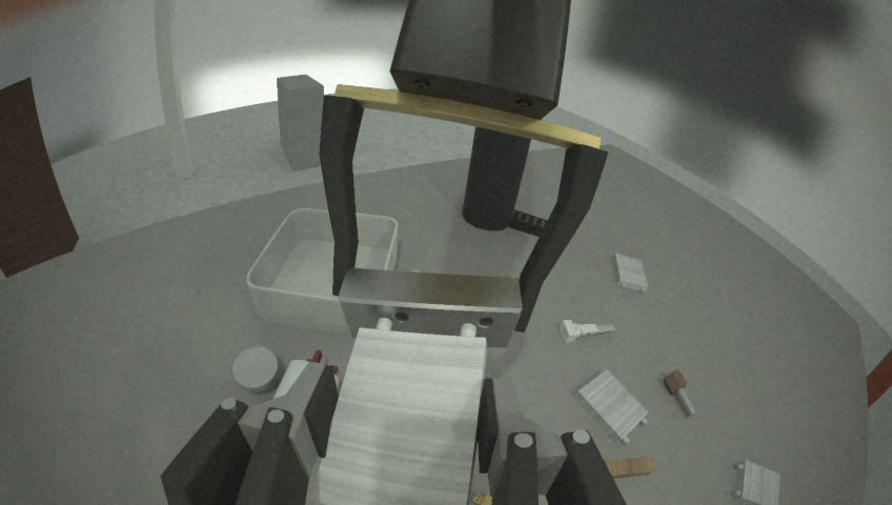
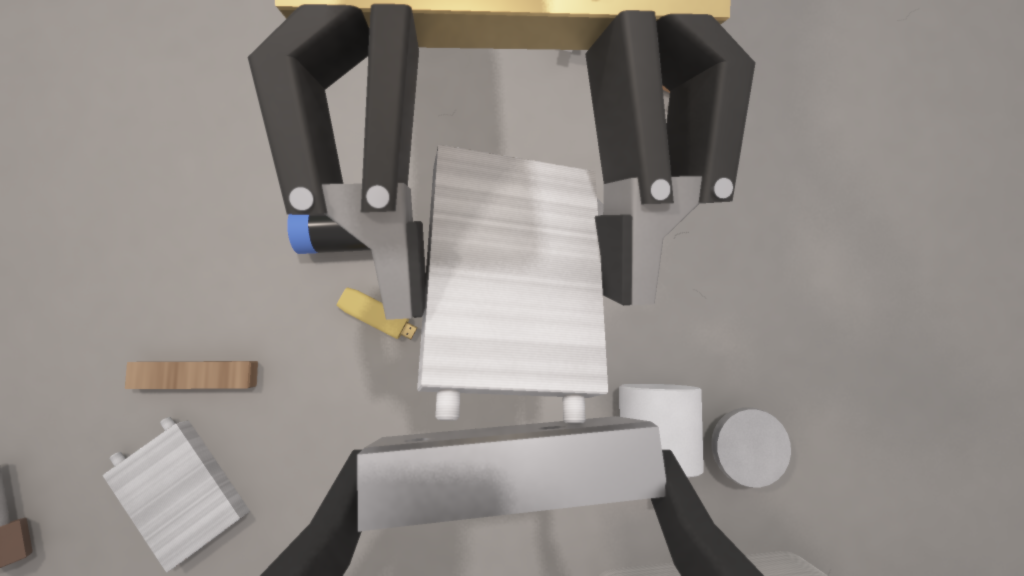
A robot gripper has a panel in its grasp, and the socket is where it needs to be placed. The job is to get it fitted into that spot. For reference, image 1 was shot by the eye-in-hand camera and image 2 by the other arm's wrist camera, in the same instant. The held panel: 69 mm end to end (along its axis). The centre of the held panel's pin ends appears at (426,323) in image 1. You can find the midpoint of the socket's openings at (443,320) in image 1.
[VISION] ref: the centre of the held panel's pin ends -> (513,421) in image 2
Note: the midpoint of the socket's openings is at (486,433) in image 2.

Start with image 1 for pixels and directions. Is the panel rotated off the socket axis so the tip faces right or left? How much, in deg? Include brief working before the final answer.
Tip at (426,323)
50 mm back along its center line: (398,462)
If it were straight, that would be at (413,462)
The difference has a component of 16.1 px left
At about 3.41 px/mm, that's 16.1 / 3.41 = 4.7 mm
Its back end leans asin(4.7 / 50) = 5° that way, so its tip points right
Answer: Right, 5°
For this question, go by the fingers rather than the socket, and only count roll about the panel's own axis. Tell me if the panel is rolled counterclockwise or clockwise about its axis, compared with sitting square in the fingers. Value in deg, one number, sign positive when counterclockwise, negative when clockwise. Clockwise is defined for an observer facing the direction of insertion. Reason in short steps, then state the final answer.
Across its tip, its midline runs from (379,319) to (476,326)
Square in the fingers, that would run from (377,315) to (476,330)
So it's rolled about 10° counterclockwise
Answer: 10
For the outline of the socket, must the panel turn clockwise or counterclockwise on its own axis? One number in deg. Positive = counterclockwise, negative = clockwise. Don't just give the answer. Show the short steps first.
Across its tip, its midline runs from (379,319) to (476,326)
Matched to the socket, that would run from (377,315) to (476,330)
So it's rolled about 9° counterclockwise
Answer: -9
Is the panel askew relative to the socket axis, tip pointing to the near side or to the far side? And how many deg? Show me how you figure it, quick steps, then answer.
If it were straight, the panel would be seen about 56° from end-on
It's seen about 62° from end-on
Its back end leans 62 - 56 = 6° to the far side, so its tip points to the near side
Answer: Near side, 6°
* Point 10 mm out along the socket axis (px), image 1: (442,343)
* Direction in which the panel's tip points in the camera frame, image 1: [0.14, -0.74, 0.66]
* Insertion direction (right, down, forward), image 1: [0.04, -0.67, 0.74]
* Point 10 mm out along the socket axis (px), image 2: (483,389)
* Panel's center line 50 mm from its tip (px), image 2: (514,229)
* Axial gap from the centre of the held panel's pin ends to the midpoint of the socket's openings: 2.2 mm
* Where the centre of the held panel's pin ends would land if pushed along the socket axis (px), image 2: (513,431)
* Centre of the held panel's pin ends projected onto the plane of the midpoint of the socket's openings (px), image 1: (426,318)
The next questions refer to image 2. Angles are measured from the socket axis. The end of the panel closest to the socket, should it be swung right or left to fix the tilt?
It should be swung right.
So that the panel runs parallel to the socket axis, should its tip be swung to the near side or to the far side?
Far side
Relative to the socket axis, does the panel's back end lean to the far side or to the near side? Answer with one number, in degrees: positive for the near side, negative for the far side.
-7
